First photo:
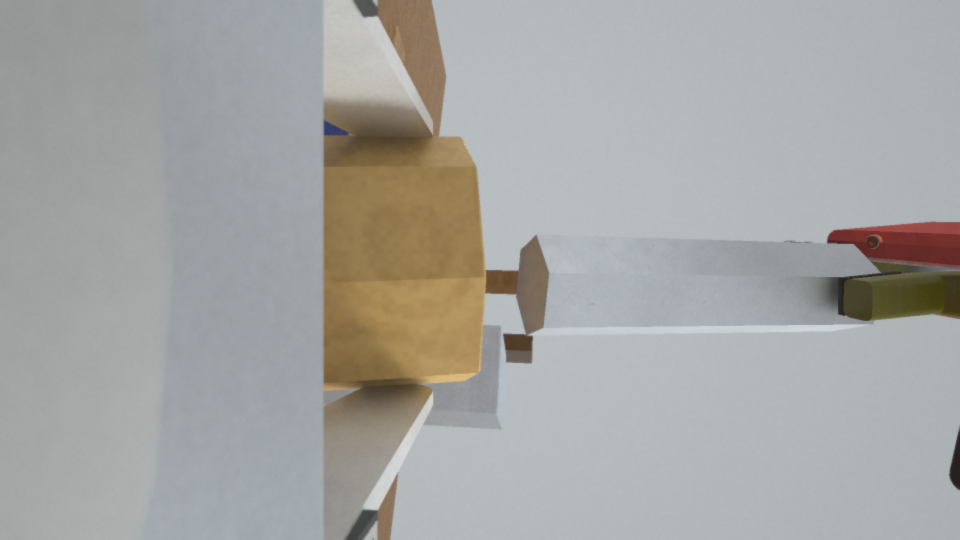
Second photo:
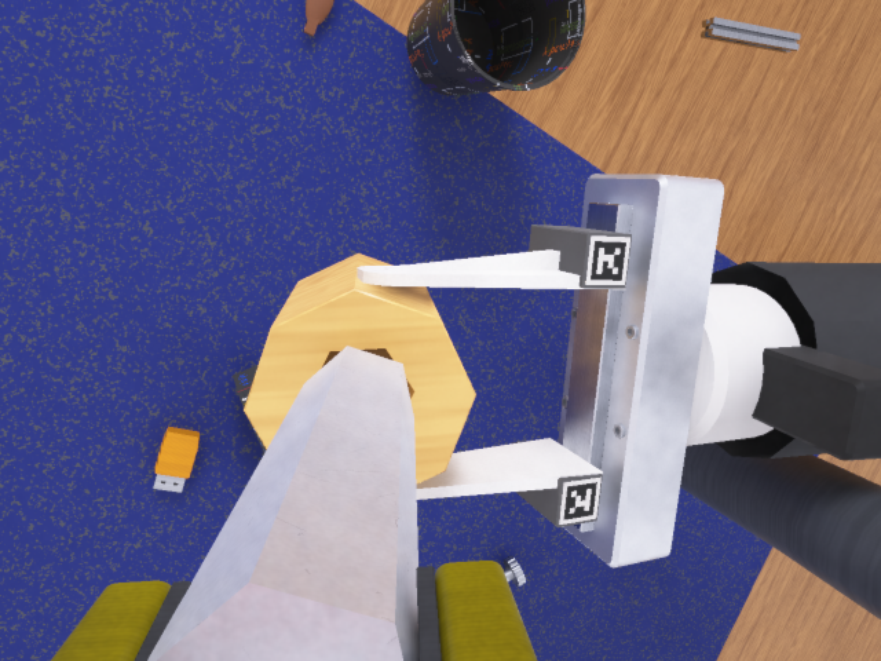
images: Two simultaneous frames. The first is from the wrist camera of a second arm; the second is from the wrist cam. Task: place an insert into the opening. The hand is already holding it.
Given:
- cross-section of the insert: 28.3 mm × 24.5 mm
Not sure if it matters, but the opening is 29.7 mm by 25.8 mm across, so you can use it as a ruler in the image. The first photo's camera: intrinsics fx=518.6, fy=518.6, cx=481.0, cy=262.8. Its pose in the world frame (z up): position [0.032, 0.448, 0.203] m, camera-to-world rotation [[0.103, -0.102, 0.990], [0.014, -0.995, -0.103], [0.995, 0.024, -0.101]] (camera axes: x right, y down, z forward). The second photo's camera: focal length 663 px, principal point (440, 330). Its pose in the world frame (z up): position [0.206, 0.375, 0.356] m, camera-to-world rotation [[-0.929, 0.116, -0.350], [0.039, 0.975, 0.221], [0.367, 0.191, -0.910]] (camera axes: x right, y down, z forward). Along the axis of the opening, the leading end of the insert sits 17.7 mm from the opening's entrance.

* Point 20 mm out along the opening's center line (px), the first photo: (539, 267)
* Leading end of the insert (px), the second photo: (359, 400)
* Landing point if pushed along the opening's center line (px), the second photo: (360, 378)

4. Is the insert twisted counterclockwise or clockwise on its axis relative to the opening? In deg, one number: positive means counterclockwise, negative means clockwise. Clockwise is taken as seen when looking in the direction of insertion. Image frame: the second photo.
-21

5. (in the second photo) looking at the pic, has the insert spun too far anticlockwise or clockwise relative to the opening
clockwise
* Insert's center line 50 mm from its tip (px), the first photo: (696, 287)
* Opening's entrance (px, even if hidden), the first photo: (464, 270)
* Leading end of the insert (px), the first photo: (531, 286)
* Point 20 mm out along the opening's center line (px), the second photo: (359, 422)
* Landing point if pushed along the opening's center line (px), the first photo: (465, 288)
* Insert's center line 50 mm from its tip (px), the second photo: (339, 486)

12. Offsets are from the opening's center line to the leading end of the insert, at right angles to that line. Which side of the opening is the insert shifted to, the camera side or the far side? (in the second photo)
The camera side, 5 mm.
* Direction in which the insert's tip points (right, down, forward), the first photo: [-0.97, -0.02, -0.23]
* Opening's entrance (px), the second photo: (360, 395)

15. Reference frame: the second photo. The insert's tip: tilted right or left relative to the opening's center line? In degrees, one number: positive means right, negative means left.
3

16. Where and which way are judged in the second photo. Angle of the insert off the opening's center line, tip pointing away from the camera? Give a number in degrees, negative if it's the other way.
3

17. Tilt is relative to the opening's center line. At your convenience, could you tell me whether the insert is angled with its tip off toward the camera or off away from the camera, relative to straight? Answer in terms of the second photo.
Away

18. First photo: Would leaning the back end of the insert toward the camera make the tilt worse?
No

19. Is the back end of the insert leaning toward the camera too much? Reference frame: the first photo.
No
